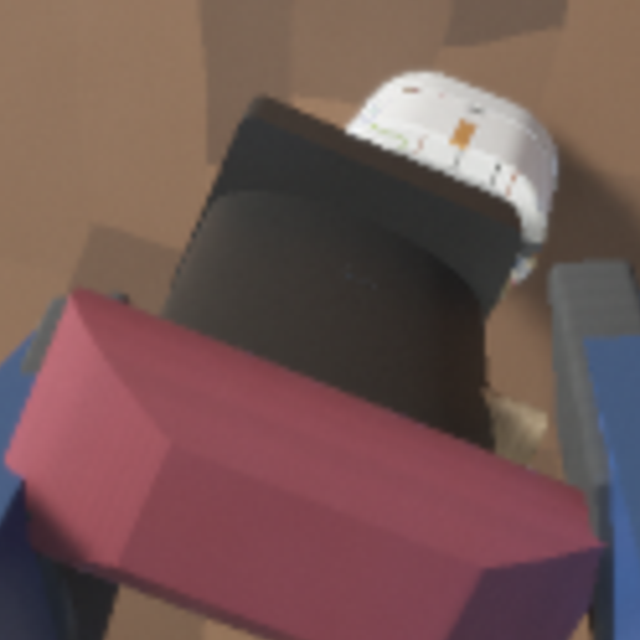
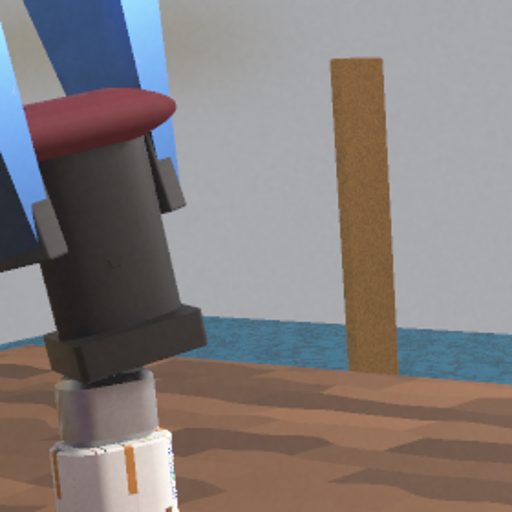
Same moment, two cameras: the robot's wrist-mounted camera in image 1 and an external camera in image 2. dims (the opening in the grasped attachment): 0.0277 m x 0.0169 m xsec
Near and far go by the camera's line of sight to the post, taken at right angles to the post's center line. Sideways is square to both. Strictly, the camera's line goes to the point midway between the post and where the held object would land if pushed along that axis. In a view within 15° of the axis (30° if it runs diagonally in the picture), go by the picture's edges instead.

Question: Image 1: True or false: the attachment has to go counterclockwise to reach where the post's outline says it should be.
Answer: True.

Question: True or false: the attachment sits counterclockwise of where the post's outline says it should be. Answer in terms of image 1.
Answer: False.

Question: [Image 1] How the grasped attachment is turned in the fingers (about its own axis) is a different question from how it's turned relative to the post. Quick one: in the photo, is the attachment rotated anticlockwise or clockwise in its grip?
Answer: It's rotated clockwise in its grip.

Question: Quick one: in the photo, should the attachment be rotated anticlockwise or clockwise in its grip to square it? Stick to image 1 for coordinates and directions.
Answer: It should be rotated anticlockwise in its grip.

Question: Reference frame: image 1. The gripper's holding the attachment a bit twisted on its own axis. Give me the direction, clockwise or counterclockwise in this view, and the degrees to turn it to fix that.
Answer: Counterclockwise, 29°

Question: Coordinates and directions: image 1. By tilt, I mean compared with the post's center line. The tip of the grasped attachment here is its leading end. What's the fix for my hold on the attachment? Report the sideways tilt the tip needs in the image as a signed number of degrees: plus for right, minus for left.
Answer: 8°

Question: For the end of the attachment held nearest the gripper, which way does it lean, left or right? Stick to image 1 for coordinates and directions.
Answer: right

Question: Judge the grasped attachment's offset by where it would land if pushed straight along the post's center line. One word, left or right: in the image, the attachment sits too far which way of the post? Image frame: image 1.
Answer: left

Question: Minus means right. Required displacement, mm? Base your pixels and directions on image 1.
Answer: -7.4 mm
